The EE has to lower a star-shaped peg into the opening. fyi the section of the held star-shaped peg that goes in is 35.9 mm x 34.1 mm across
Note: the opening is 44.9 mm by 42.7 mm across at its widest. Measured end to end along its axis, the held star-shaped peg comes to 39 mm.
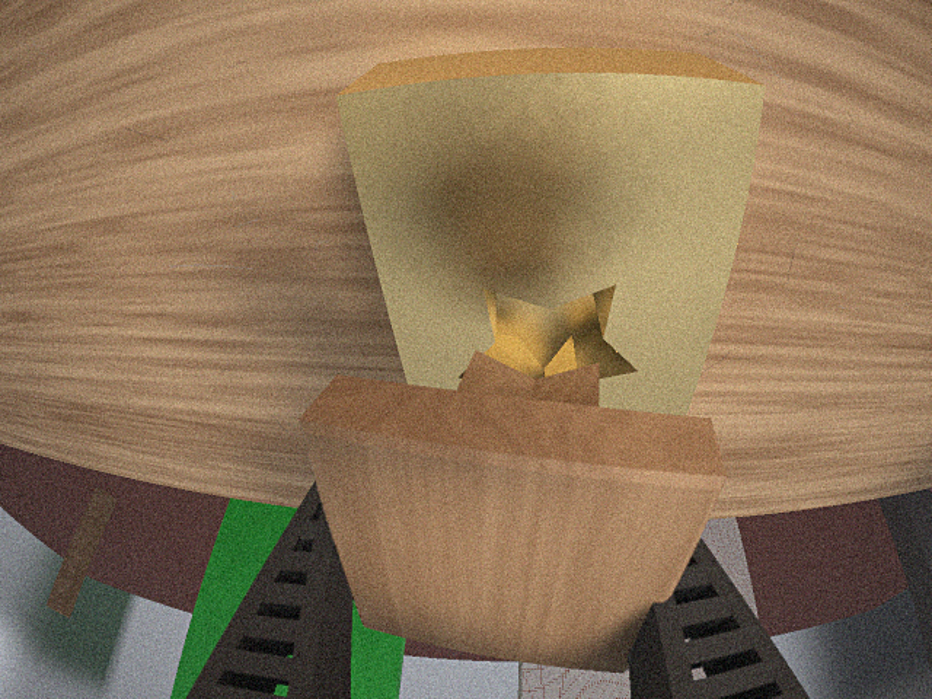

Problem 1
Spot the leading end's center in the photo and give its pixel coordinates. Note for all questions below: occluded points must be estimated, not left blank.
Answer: (532, 421)
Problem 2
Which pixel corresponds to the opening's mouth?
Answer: (549, 353)
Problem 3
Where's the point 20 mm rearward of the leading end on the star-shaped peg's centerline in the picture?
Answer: (516, 493)
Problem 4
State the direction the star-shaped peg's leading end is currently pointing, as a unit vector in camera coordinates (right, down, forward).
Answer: [0.24, -0.47, 0.85]
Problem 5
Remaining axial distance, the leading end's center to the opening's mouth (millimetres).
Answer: 22.4 mm
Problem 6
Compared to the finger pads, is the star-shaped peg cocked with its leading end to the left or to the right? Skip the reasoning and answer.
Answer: Right
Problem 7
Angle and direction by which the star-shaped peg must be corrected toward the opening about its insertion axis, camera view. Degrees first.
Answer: 3° counterclockwise
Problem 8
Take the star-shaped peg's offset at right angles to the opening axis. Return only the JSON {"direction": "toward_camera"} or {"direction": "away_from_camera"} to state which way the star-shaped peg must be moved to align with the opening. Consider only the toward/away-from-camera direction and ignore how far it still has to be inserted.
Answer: {"direction": "away_from_camera"}
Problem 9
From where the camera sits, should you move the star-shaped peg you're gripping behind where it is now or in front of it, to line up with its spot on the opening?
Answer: Behind
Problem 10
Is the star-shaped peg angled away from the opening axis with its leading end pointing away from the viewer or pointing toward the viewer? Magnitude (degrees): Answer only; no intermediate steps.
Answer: Away, 16°
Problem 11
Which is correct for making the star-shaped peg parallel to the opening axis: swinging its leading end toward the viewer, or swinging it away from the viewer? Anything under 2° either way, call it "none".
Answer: Toward
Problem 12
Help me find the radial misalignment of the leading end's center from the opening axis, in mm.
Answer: 5.8 mm
